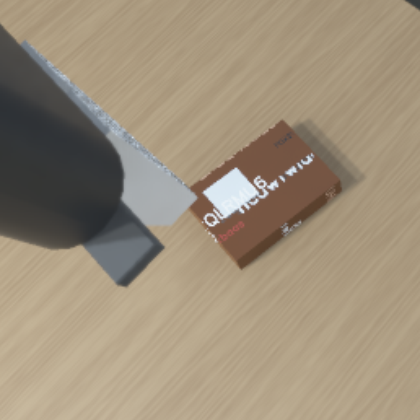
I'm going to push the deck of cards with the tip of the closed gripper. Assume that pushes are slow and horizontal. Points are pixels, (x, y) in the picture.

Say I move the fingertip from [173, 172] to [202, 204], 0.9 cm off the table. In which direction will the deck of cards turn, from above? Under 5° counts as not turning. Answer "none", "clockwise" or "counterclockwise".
counterclockwise
